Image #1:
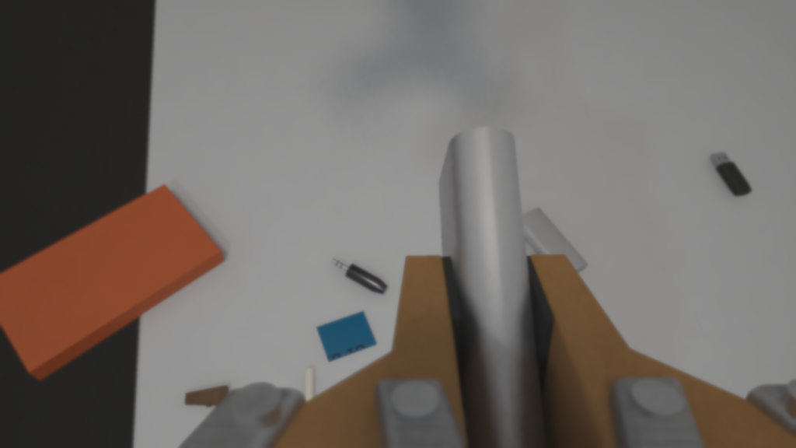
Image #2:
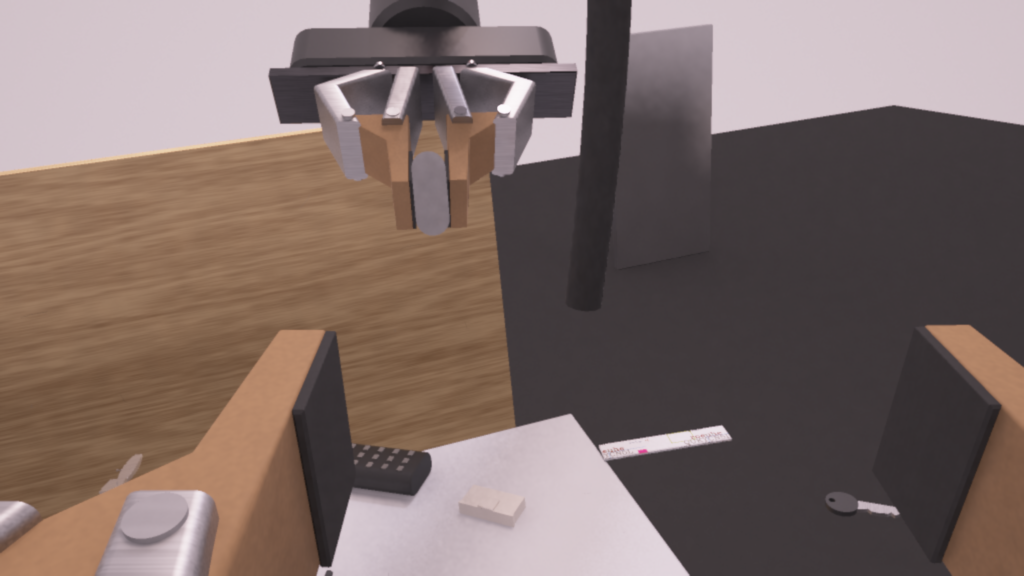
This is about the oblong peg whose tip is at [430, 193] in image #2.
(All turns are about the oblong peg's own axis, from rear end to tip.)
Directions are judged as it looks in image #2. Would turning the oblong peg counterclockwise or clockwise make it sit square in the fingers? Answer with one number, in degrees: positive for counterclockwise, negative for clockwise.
-2
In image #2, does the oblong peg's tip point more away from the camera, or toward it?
toward
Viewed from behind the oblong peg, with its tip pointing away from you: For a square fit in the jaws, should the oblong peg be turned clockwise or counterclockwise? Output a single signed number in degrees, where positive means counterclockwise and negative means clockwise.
2
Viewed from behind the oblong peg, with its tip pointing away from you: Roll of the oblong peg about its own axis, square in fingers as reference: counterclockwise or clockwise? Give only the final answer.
clockwise
